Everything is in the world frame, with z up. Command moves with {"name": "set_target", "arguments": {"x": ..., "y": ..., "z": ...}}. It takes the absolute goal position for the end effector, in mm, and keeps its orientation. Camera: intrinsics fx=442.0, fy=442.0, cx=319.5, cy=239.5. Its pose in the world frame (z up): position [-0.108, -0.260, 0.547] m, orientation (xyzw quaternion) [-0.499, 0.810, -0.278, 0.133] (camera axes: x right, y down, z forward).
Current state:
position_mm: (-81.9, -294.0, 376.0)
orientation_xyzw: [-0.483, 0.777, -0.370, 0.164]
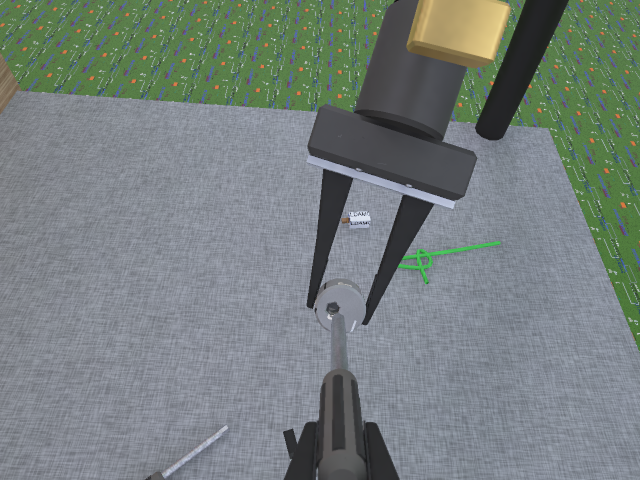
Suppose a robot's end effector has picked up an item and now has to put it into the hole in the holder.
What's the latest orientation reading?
[-0.483, 0.777, -0.370, 0.164]
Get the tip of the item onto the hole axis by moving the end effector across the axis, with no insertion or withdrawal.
{"name": "set_target", "arguments": {"x": -80.1, "y": -291.2, "z": 375.9}}
